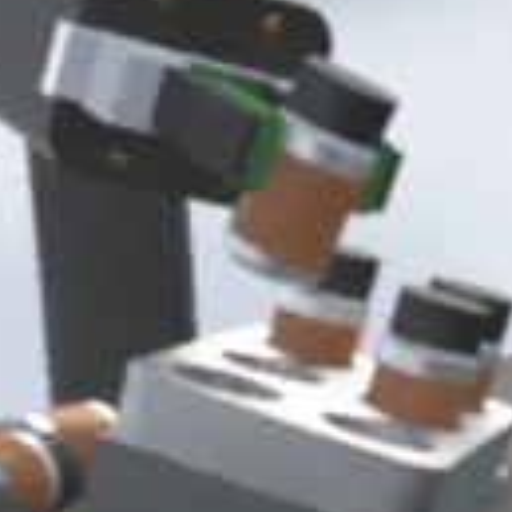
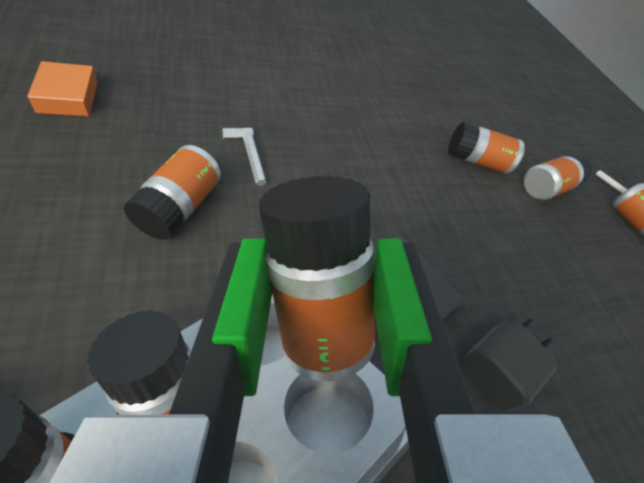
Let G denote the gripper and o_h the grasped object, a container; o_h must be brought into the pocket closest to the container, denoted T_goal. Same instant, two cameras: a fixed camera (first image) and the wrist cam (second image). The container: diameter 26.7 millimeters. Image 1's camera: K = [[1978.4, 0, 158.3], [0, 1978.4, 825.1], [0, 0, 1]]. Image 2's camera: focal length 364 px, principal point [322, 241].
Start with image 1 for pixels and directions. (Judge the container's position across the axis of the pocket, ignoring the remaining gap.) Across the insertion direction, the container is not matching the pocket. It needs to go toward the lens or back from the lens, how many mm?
Back from the lens, 2.2 mm.

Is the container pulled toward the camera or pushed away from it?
pulled

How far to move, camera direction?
2.2 mm away from the camera.

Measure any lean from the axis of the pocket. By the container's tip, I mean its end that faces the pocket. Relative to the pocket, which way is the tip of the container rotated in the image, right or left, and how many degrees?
Left, 9 degrees

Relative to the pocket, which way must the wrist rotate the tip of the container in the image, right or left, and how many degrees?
Right, 9 degrees

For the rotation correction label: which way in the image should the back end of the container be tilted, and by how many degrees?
Left, 9°

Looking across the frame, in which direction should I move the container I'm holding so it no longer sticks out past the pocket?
To the left.

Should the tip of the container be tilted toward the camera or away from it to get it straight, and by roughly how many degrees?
Toward the camera, 5°

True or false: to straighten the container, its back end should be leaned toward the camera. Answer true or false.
false

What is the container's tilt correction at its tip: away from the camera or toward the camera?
The tip needs 5° toward the camera.
